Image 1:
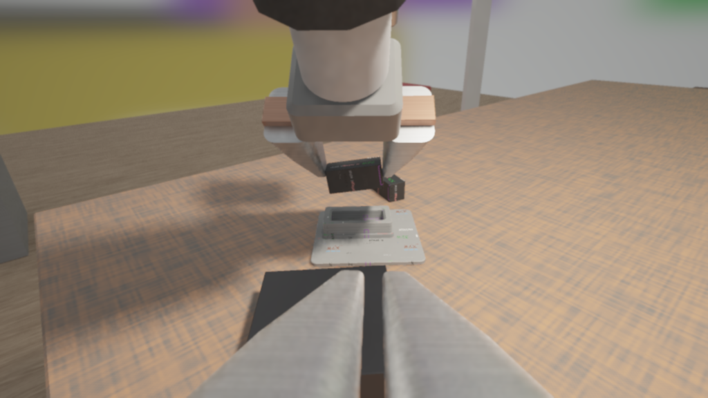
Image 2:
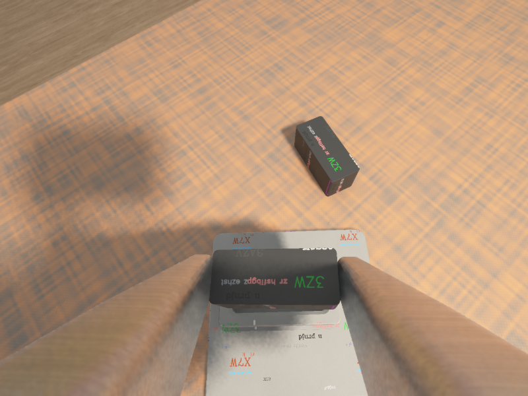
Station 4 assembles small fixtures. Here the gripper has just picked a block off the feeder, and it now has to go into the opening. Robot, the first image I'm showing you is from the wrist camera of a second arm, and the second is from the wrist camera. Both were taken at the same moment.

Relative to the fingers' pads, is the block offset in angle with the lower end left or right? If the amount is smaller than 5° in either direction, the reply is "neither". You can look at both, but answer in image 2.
Right
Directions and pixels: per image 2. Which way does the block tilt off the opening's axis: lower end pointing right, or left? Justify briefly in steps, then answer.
Lower end at (279, 284)
20 mm back along its center line: (272, 276)
If it were straight, that would be at (280, 275)
The difference has a component of 7.1 px left
At about 2.74 px/mm, that's 7.1 / 2.74 = 2.6 mm
Its upper end leans asin(2.6 / 20) = 7° that way, so its lower end points right
Answer: Right
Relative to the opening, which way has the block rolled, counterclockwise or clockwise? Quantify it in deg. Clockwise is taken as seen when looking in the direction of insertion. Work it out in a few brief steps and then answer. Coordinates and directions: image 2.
Across its lower end, its midline runs from (226, 284) to (335, 284)
Matched to the opening, that would run from (226, 286) to (335, 281)
So it's rolled about 3° clockwise
Answer: Clockwise, 3°
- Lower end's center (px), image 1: (356, 186)
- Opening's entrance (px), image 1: (357, 214)
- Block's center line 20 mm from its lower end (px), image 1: (353, 164)
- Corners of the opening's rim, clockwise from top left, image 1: (331, 209), (382, 208), (384, 218), (330, 220)
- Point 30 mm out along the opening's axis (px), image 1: (356, 183)
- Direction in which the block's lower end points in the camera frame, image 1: [0.14, 0.89, 0.44]
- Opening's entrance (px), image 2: (278, 290)
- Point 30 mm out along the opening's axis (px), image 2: (279, 279)
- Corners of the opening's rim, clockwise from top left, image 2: (232, 271), (322, 268), (326, 310), (231, 313)
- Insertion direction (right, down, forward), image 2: [0.03, 0.43, 0.90]
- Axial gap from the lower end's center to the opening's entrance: 27.9 mm
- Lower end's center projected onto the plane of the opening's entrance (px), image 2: (278, 293)
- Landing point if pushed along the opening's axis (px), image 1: (357, 214)
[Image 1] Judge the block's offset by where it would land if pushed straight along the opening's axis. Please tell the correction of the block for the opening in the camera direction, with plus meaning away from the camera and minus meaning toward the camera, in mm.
+1.4 mm
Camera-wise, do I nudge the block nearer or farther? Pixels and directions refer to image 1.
farther
